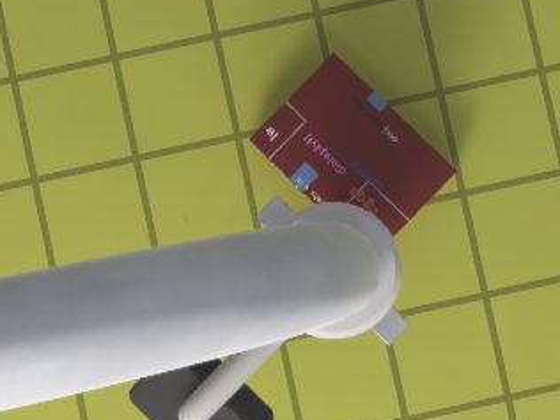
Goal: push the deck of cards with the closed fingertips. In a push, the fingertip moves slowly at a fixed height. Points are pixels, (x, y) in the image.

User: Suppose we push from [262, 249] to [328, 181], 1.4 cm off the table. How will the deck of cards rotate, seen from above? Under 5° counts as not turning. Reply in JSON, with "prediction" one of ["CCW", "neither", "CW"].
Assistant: {"prediction": "neither"}
